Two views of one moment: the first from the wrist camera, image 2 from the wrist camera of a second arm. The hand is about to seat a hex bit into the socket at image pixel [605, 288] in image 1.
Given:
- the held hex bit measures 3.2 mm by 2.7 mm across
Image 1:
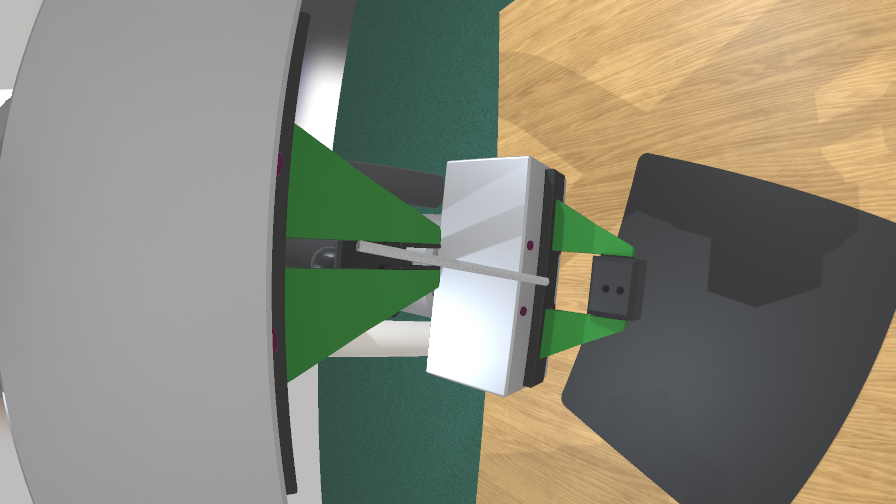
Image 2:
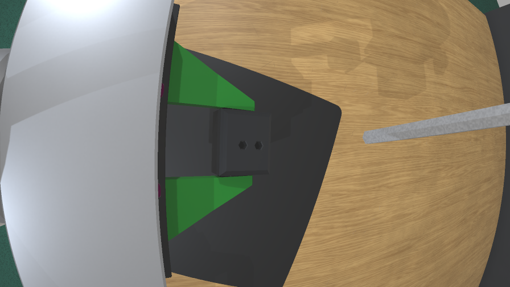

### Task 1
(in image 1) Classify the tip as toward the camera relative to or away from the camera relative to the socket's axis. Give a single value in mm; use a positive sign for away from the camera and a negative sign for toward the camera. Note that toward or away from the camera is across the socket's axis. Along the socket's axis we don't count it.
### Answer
-3.3
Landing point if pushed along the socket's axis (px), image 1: (611, 283)
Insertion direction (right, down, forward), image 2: [-0.43, -0.01, 0.90]
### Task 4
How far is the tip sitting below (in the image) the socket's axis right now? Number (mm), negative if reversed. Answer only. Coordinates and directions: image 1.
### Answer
-2.6
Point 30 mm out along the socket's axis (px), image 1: (578, 289)
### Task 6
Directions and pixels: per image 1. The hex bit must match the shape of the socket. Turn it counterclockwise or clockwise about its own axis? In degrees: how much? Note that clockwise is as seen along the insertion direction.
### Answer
Unclear from this view: probably between 26.0 deg clockwise and 10.0 deg counterclockwise. I'd look again from closer, or from another side.
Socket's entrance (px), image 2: (243, 145)
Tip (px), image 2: (366, 137)
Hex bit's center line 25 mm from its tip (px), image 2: (471, 120)
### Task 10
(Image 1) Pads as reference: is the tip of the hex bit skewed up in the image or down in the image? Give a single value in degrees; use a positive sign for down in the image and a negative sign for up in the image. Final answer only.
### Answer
+8.2
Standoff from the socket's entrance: 62.9 mm
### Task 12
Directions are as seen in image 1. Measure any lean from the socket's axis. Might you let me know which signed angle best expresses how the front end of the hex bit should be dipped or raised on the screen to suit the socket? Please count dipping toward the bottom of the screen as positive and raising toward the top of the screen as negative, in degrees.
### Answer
-5.9°
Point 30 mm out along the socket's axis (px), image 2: (278, 147)
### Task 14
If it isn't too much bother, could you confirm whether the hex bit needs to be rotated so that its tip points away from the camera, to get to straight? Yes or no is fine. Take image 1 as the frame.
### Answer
Yes
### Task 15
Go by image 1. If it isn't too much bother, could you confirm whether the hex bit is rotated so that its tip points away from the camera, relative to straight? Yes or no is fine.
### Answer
No
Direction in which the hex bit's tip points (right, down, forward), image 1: [0.81, 0.17, 0.56]
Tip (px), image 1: (546, 281)
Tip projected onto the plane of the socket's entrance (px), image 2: (249, 138)
